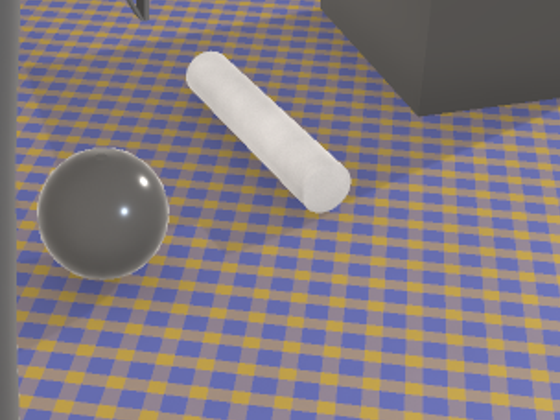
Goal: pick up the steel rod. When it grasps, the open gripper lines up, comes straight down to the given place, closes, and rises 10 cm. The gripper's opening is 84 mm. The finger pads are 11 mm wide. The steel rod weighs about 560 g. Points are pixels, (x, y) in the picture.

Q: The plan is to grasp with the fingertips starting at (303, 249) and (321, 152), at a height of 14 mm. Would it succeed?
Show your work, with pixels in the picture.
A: Way in: a finger hits the steel rod at (312, 137).
Answer: No.
